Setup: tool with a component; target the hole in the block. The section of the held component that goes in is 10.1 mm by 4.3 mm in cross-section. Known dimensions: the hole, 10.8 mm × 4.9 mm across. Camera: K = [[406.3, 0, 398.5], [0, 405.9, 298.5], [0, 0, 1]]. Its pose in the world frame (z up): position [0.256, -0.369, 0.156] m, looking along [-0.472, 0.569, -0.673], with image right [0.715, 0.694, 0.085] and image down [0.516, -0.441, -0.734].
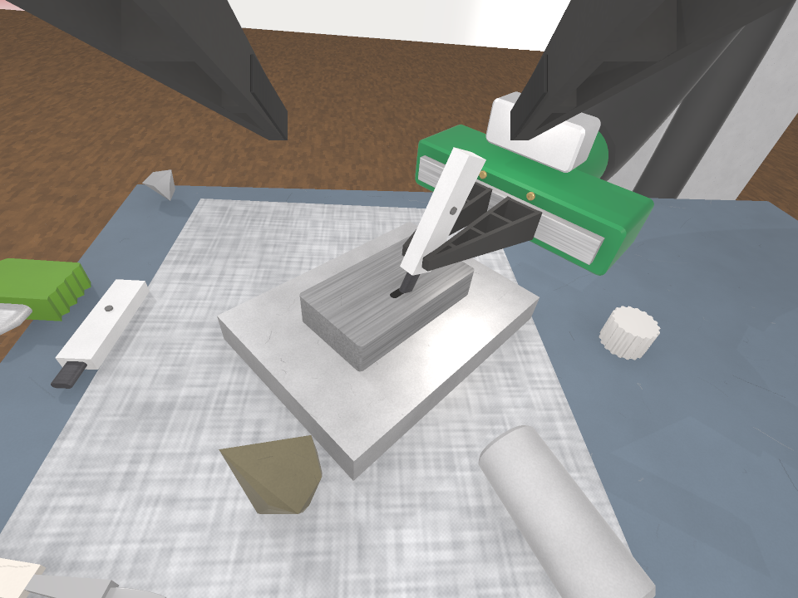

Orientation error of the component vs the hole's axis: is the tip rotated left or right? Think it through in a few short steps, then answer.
Tip at [405, 290]
50 mm back along its center line: [444, 207]
If it were straight, that would be at [415, 210]
The difference has a component of 29.4 px right
At about 2.08 px/mm, that's 29.4 / 2.08 = 14.1 mm
Its top leans asin(14.1 / 50) = 16° that way, so its tip points left
Answer: left

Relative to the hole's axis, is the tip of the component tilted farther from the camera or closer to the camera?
closer

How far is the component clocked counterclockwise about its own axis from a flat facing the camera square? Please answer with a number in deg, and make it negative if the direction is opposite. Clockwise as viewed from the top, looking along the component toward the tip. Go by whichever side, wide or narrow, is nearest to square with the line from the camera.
-28

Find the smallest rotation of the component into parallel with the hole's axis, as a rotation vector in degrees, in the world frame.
[21, -4, 0]

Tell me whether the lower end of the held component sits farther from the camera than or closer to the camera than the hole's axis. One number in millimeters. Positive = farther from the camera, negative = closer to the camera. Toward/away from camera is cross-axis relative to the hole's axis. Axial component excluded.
-0.5

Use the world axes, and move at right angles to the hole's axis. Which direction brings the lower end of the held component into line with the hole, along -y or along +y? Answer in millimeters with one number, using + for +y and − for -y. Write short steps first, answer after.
Move right ≈ -3.9 mm, along [0.77, 0.63, 0.00]
Move farther from the camera ≈ 0.5 mm, along [-0.63, 0.77, 0.00]
y: -3.9 × 0.63 + 0.5 × 0.77 = -2.1 mm
Answer: -2.1

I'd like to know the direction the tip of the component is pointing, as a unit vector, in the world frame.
[-0.07, -0.36, -0.93]

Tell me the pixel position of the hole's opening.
[398, 292]

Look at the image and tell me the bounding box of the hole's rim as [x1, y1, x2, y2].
[389, 287, 406, 298]

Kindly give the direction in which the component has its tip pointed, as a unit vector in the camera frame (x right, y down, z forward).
[-0.38, 0.81, 0.45]

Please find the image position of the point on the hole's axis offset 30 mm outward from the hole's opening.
[402, 248]

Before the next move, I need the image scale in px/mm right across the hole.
1.8

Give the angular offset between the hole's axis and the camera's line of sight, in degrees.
49

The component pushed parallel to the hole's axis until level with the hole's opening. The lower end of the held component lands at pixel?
[405, 294]
